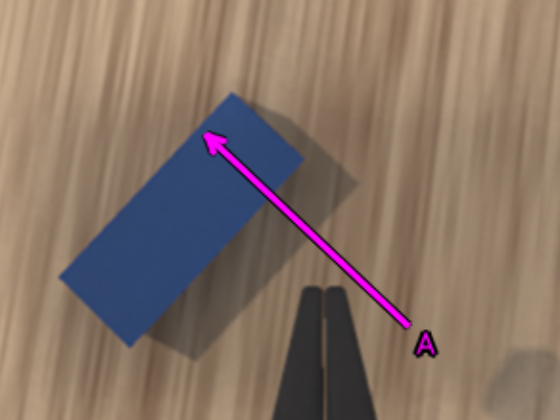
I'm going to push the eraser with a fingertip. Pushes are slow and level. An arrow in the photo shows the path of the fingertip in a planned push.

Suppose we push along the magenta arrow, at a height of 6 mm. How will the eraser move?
It slides, and turns counterclockwise by about 40° (seen from above).
